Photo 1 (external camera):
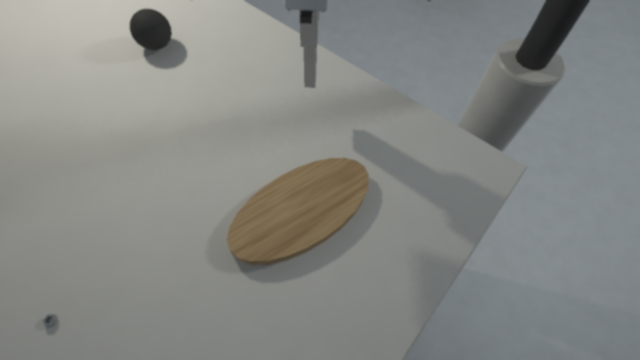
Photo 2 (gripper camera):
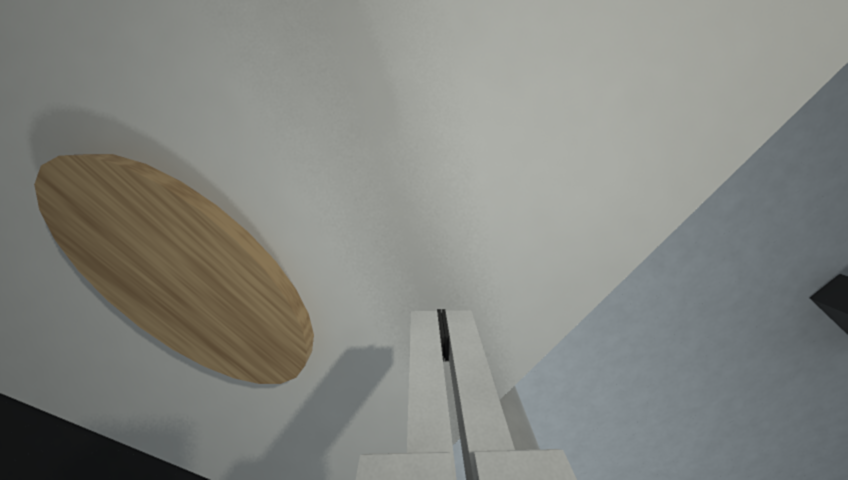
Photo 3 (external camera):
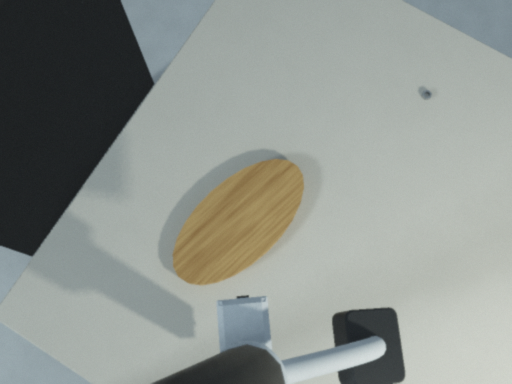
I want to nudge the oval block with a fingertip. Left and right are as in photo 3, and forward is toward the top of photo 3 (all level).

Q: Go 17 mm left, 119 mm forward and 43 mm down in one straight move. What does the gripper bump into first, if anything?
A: The oval block
